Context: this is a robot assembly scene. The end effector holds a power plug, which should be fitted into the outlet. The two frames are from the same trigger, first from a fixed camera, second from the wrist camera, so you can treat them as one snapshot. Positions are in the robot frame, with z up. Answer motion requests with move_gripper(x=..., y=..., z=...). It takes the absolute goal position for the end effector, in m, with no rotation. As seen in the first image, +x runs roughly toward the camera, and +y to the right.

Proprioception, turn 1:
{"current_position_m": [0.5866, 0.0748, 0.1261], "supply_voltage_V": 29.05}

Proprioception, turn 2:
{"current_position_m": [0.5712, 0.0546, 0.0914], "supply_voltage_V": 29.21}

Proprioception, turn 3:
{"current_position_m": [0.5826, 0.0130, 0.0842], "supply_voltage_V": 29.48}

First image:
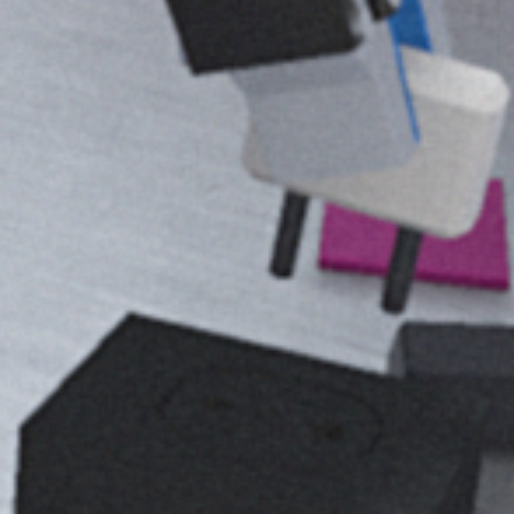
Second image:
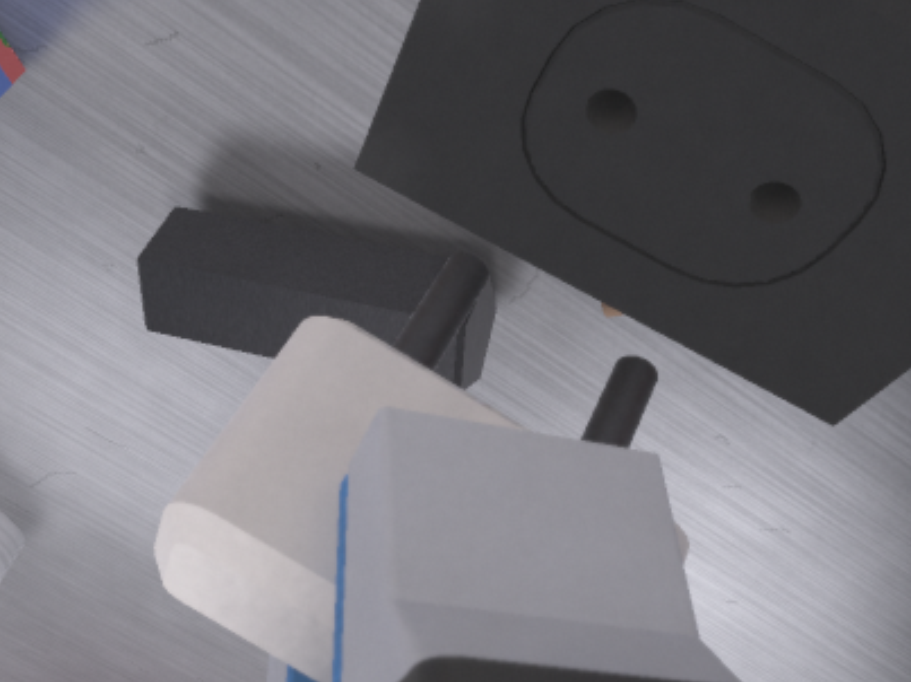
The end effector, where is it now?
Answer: [0.5826, 0.0130, 0.0842]
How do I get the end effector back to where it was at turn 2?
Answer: move_gripper(x=0.5712, y=0.0546, z=0.0914)
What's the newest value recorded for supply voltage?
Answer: 29.48 V
